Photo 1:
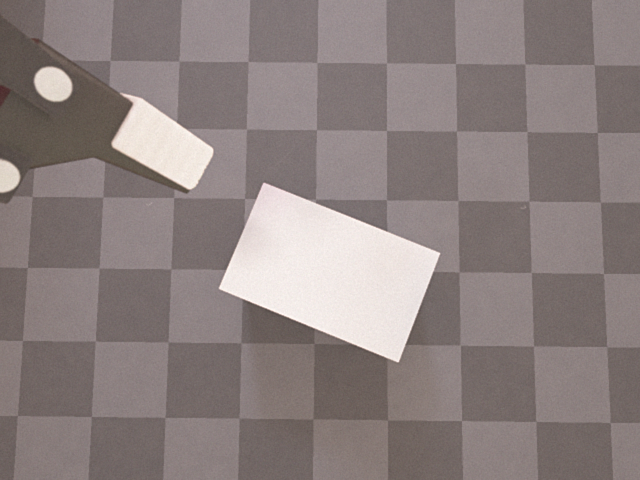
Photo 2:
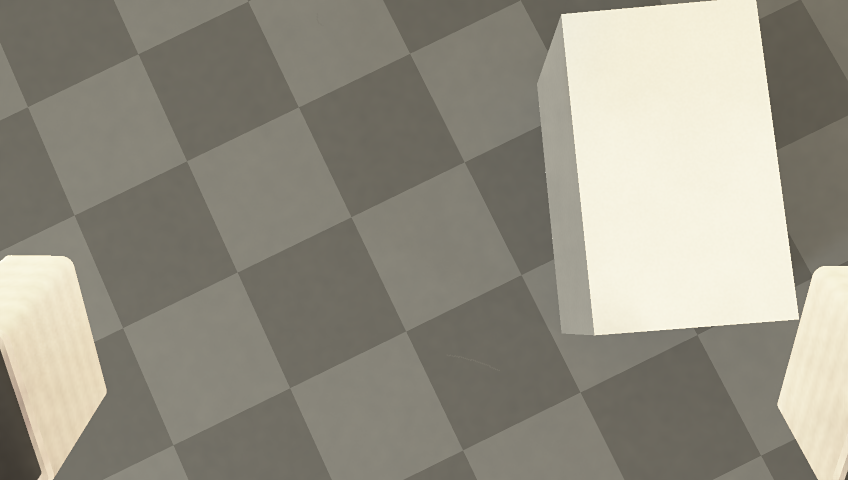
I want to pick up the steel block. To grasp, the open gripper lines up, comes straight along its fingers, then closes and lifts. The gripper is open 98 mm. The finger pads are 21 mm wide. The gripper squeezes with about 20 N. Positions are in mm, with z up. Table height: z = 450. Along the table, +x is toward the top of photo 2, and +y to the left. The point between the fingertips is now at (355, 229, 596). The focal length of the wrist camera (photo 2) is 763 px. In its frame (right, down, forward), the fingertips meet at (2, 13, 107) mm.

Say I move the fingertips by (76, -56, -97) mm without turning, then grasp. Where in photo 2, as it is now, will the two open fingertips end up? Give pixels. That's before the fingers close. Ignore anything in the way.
(469, 52) and (829, 53)

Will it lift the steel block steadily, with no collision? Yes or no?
No

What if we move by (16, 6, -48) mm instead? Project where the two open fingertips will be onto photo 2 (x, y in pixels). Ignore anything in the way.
(175, 250) and (651, 256)
